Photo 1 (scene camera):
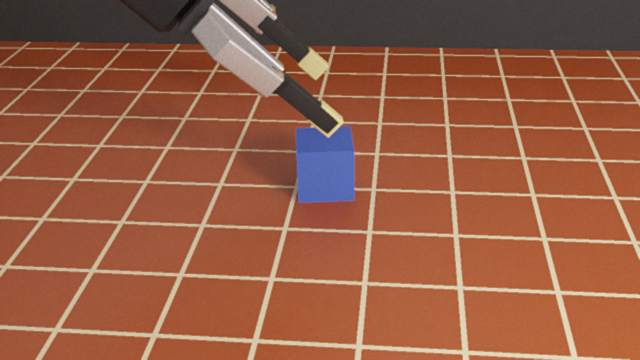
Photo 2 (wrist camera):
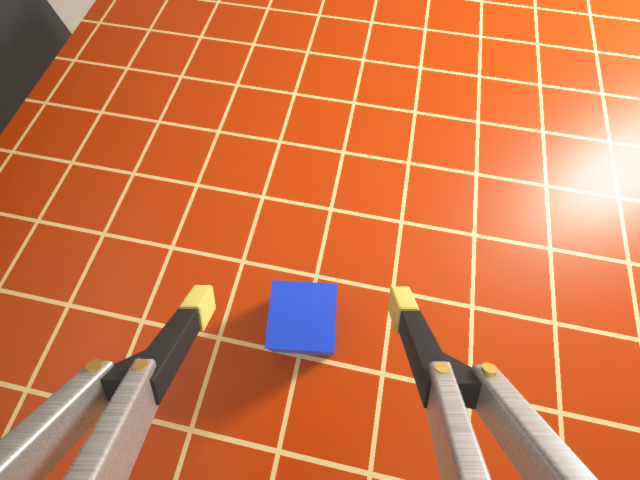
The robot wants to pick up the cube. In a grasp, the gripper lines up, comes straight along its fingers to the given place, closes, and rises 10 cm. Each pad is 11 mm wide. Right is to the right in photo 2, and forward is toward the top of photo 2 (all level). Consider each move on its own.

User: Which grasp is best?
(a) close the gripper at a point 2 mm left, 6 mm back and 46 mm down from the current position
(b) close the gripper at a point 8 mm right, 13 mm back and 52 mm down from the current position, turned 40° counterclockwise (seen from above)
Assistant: (a)
